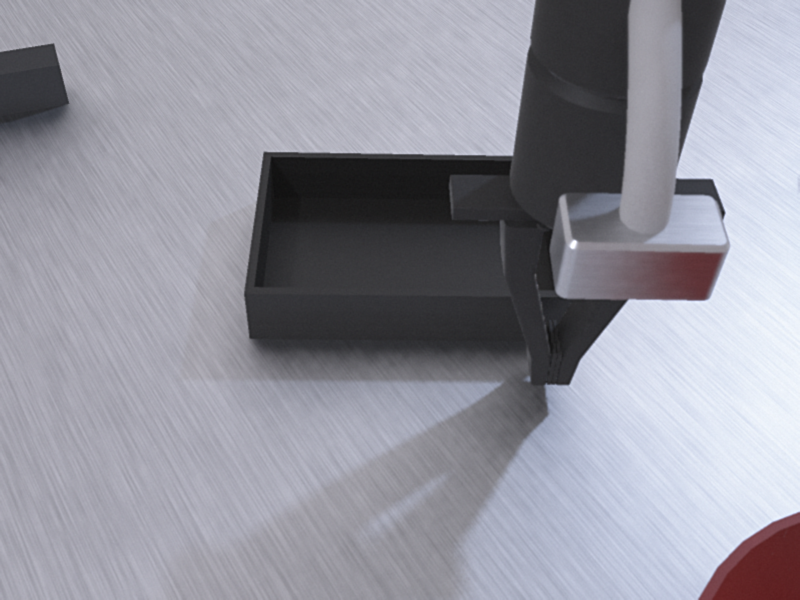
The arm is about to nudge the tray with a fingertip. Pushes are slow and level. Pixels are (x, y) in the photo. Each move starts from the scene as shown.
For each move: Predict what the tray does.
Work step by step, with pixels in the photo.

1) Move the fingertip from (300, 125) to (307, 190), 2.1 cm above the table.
Center of mass: (409, 250)
Looking along the push, its line passes 4.6 cm right of the center of mass.
Pushing on the right turns it counterclockwise.
Answer: It slides, and turns counterclockwise by about 15° (seen from above).

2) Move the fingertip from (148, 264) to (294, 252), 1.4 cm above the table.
Center of mass: (409, 250)
The line of the push goes through the center of mass.
That leaves almost no lever to turn it.
Answer: It slides along with almost no turn.

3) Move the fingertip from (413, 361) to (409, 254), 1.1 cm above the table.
Center of mass: (409, 250)
The line of the push goes through the center of mass.
That leaves almost no lever to turn it.
Answer: It slides along with almost no turn.
